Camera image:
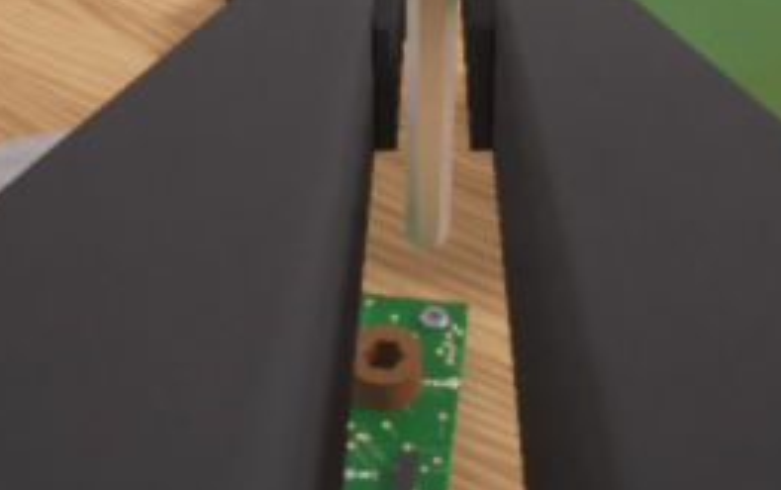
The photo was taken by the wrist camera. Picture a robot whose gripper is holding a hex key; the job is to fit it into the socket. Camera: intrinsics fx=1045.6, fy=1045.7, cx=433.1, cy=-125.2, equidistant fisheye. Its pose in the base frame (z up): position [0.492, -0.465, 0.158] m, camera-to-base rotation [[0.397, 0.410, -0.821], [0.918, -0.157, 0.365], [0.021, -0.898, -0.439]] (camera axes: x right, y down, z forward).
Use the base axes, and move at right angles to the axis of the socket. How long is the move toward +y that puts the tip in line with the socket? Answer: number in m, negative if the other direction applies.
-0.0044

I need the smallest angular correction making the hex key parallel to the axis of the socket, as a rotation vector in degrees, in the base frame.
[-1, -2, 0]

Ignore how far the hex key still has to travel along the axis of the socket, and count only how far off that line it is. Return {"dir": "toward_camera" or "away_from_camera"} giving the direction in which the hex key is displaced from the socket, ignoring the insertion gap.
{"dir": "toward_camera"}

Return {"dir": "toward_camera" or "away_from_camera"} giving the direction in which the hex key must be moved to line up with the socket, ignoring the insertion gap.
{"dir": "away_from_camera"}

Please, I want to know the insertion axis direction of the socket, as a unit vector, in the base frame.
[0.00, 0.00, -1.00]

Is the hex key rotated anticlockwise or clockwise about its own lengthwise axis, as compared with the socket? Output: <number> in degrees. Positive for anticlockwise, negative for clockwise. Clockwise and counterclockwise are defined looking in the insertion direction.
6

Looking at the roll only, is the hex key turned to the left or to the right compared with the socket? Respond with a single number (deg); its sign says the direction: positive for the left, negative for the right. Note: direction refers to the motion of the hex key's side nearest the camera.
-6

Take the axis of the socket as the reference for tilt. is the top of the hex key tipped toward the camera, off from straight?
yes

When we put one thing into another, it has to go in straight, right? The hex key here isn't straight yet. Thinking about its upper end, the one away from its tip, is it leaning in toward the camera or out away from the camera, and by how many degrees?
In toward the camera, 2 degrees.

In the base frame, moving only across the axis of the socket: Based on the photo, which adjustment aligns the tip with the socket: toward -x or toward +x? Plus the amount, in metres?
-x, 0.0057 m

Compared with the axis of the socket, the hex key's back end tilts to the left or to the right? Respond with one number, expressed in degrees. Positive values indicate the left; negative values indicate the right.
0

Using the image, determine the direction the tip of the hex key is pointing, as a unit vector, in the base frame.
[-0.03, 0.02, -1.00]
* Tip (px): x=427, y=236
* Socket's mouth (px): x=383, y=353
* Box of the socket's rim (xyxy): [363, 339, 403, 368]
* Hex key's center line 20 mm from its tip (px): x=429, y=126
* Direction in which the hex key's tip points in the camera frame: [-0.02, 0.88, 0.47]
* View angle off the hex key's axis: 42 degrees
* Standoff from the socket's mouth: 0.0310 m
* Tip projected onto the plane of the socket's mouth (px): x=423, y=372
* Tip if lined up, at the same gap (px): x=381, y=216
